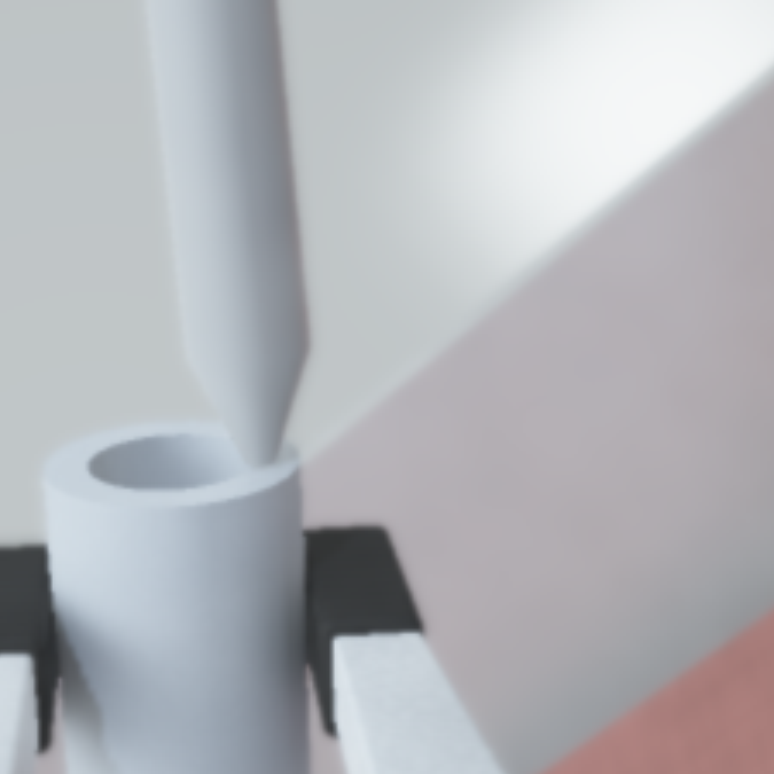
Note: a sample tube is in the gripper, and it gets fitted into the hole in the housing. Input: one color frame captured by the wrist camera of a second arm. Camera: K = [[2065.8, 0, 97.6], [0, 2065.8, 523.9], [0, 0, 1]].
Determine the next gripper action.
Swing the sample tube's rear end 3 deg to the right and 6 deg toward the viewer, pivoting on its tip. Move the sample tube 6.8 mm to the left and 2.0 mm away from the viewer. Then slide it straight in.
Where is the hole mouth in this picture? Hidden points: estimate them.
(171, 461)
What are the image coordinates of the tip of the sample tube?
(260, 461)
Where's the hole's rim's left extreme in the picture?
(87, 465)
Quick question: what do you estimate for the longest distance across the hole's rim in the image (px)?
168
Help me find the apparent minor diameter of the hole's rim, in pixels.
55
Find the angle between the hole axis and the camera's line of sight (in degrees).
71
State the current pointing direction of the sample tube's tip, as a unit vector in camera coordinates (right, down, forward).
[0.12, 0.96, 0.25]
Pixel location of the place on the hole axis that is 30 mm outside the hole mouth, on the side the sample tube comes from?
(148, 67)
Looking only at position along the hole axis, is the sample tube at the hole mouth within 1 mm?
Yes
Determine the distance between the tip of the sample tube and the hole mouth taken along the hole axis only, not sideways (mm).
0.3
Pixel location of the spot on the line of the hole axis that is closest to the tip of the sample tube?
(171, 457)
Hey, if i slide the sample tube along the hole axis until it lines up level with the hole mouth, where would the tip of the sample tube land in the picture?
(261, 465)
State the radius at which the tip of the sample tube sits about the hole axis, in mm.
7.1
